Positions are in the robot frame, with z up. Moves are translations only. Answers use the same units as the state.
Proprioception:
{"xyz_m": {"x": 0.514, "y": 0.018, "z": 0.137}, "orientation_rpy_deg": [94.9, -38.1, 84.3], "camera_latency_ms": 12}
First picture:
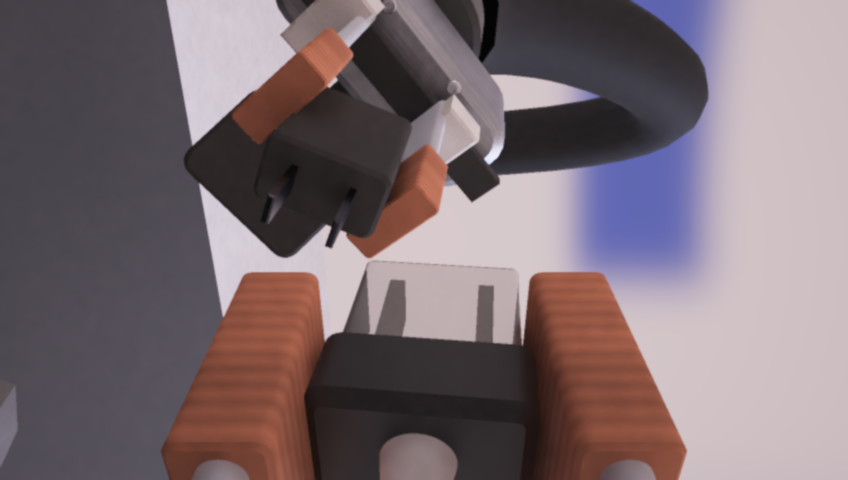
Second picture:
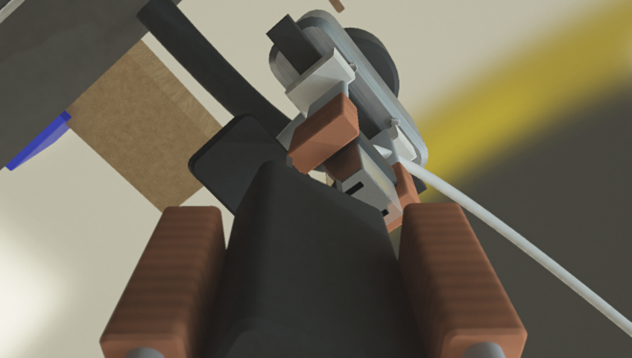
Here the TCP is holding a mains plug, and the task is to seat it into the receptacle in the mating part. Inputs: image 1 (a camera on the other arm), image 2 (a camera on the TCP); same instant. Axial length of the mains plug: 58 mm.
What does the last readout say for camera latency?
12 ms

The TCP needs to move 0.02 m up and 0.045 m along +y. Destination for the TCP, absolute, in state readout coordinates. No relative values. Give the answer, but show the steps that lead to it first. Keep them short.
Now at {"x": 0.514, "y": 0.018, "z": 0.137}
Move by {"x": 0.000, "y": 0.045, "z": 0.020}
x: 0.514 + 0.000 = 0.514
y: 0.018 + 0.045 = 0.063
z: 0.137 + 0.020 = 0.157
Final answer: {"x": 0.514, "y": 0.063, "z": 0.157}
